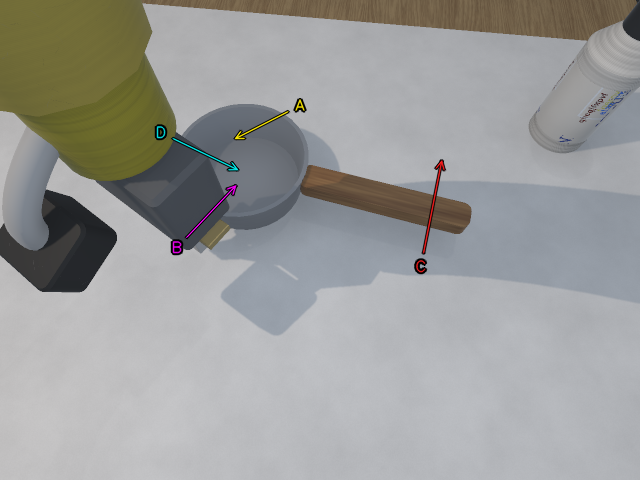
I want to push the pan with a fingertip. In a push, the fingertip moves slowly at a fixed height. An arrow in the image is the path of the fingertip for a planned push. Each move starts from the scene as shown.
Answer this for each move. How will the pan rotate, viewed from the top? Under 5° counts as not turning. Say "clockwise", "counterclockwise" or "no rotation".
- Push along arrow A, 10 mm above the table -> counterclockwise
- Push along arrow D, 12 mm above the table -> no rotation
